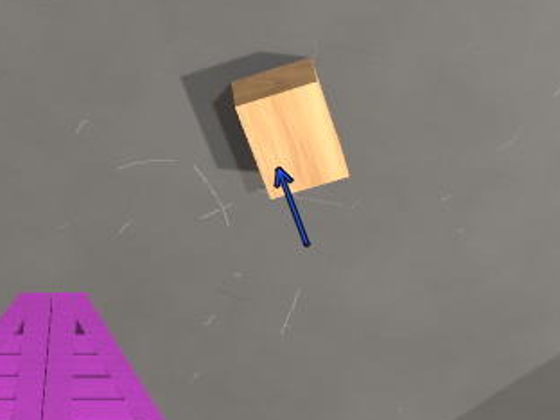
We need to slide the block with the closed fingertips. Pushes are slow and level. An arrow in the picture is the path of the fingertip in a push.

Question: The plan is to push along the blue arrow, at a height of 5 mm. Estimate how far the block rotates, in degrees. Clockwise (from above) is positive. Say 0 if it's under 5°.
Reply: 13
